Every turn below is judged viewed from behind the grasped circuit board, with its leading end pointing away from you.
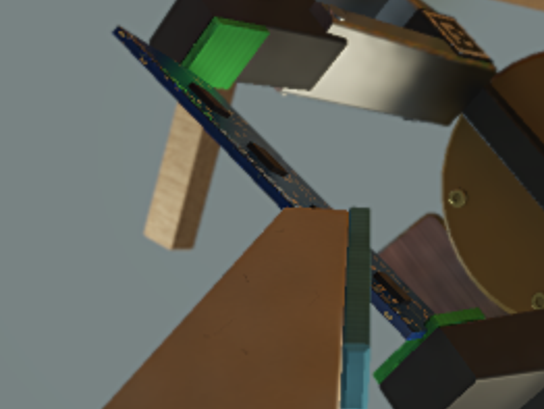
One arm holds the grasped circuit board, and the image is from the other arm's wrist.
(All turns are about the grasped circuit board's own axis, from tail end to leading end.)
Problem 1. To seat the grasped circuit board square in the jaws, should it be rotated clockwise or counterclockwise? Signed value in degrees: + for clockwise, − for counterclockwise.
-7.3
